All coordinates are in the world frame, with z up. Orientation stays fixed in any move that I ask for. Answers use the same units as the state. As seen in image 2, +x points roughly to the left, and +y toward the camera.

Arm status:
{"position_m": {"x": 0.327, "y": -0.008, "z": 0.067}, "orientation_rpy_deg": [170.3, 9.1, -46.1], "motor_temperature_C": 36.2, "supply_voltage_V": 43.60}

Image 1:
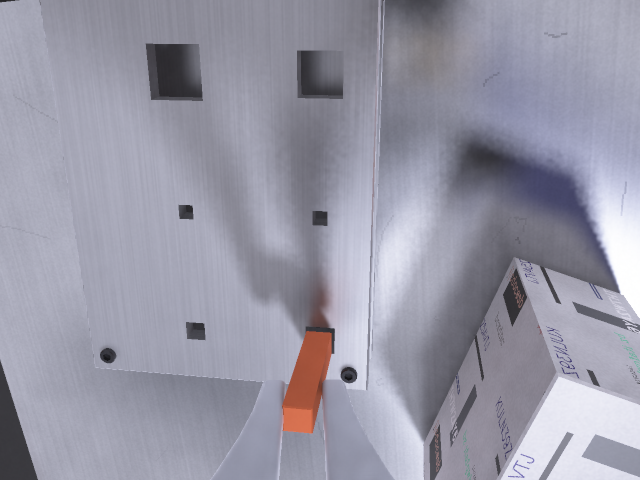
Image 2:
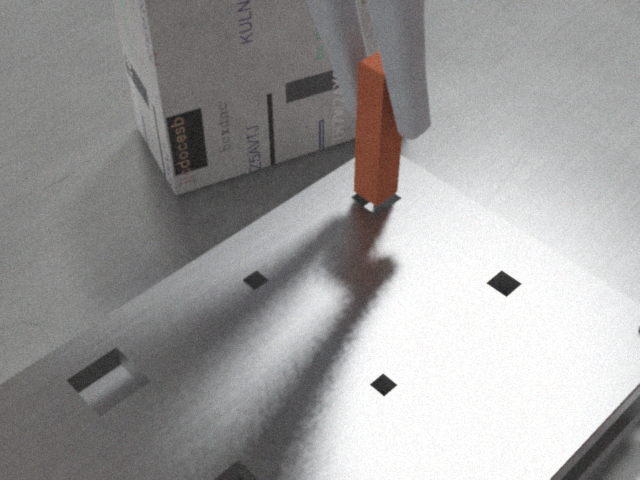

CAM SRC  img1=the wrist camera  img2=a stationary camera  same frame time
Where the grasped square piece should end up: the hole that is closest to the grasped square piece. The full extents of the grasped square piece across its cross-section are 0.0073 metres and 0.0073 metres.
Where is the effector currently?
{"x": 0.327, "y": -0.008, "z": 0.067}
